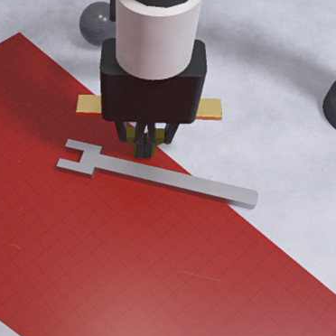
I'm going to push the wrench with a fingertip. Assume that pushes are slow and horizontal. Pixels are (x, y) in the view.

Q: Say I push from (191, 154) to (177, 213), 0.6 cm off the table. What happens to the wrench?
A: It slides, and turns clockwise by about 30° (seen from above).
